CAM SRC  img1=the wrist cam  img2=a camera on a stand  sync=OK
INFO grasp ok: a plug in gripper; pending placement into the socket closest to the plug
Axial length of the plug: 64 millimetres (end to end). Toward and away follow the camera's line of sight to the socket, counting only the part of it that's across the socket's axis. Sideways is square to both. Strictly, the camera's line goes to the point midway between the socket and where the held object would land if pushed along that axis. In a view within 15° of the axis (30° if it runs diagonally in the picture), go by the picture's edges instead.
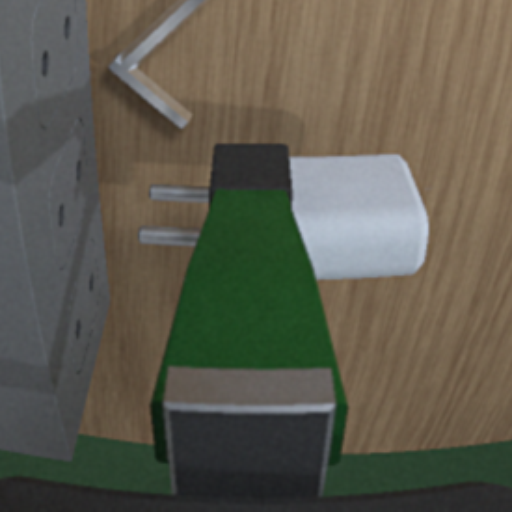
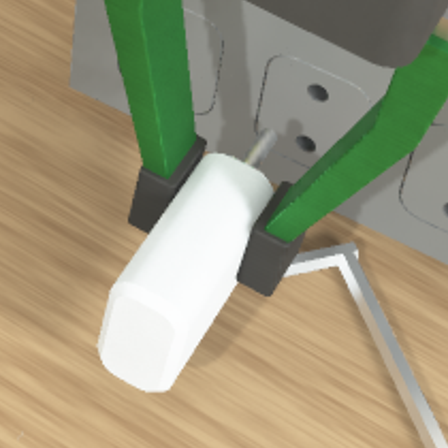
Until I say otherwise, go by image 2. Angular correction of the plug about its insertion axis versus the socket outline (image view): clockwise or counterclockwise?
counterclockwise

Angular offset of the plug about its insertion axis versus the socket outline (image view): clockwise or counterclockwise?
clockwise

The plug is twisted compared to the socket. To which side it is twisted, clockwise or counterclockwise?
Clockwise

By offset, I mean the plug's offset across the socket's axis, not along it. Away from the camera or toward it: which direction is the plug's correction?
Toward the camera.

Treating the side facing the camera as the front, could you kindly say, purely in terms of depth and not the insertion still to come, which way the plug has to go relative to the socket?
Toward the front

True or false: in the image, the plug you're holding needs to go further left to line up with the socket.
False
